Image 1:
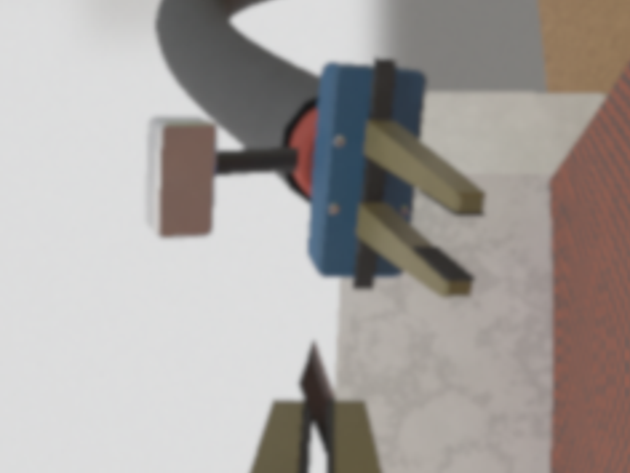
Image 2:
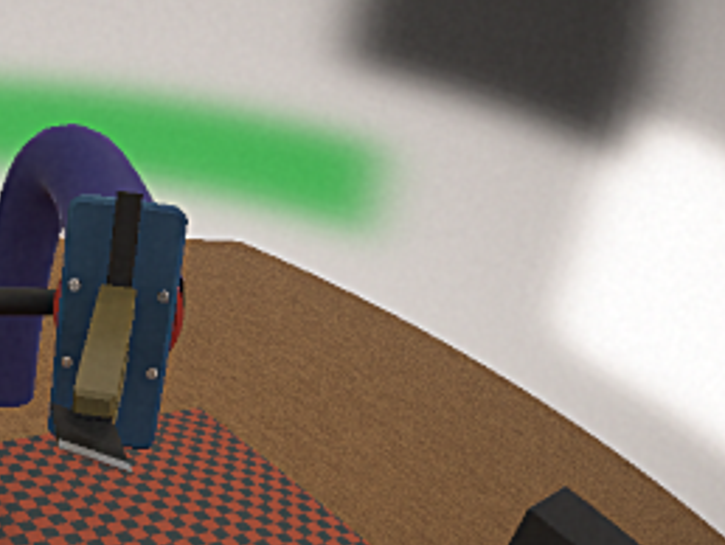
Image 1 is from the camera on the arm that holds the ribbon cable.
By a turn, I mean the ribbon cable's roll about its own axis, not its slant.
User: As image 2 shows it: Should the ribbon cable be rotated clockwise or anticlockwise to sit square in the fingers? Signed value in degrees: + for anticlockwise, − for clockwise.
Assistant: 18
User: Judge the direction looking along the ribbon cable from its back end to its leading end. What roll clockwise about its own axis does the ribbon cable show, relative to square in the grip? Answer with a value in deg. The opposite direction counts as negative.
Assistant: -18
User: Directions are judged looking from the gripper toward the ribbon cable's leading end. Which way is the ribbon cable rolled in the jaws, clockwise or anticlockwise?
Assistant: Anticlockwise
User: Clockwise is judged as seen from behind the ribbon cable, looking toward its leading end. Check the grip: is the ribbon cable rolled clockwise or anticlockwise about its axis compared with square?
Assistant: Anticlockwise
